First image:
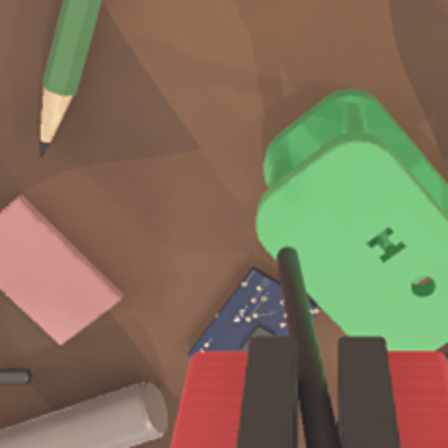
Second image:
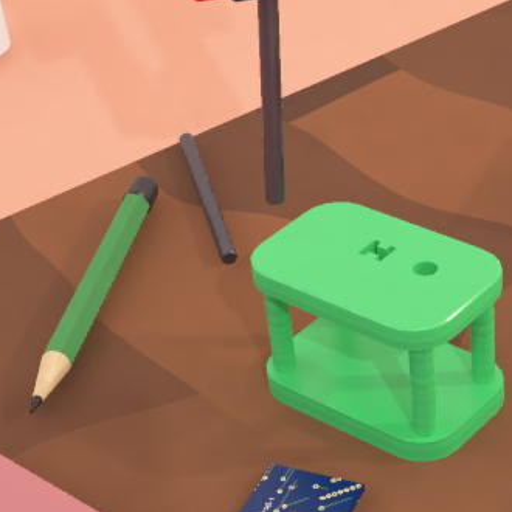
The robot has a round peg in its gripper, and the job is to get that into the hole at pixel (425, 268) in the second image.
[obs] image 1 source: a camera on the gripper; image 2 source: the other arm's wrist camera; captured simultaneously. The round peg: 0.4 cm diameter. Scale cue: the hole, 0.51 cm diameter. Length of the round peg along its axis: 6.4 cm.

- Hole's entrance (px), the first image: (423, 286)
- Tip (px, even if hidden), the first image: (287, 255)
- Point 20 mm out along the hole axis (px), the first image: (436, 343)
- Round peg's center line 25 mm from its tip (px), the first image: (298, 314)
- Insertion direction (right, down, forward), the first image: [0.02, -0.39, 0.92]
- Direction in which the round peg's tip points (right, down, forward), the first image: [-0.07, -0.27, 0.96]
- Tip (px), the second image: (275, 201)
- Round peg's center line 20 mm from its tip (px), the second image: (271, 106)
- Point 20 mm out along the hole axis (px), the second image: (420, 182)
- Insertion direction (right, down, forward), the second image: [0.07, 0.78, 0.62]
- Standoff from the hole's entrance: 1.29 cm
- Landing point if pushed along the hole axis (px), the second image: (282, 255)
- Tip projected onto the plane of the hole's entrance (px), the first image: (289, 224)

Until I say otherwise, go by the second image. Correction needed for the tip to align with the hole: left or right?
Right

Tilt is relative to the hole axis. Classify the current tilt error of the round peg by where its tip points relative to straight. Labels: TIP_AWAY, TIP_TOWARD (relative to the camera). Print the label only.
TIP_TOWARD

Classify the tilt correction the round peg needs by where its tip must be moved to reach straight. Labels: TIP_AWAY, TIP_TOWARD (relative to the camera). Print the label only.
TIP_AWAY

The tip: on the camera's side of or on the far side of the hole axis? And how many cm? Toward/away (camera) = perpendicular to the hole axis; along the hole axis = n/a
0.98 cm to the far side

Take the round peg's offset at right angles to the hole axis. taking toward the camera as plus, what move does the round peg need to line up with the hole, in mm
+9.8 mm
